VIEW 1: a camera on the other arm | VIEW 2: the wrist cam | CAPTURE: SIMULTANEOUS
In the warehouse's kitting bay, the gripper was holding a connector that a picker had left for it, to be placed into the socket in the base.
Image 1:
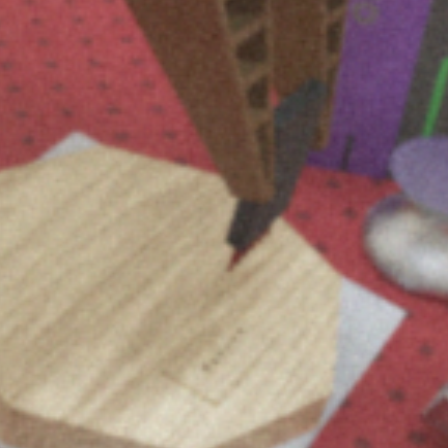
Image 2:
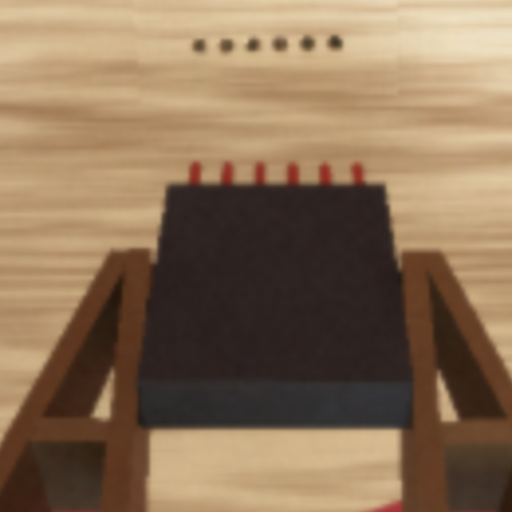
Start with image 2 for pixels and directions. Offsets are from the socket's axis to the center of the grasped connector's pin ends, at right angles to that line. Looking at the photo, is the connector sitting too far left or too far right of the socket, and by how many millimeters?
Too far right, 1 mm
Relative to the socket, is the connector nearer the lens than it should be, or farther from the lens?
Farther
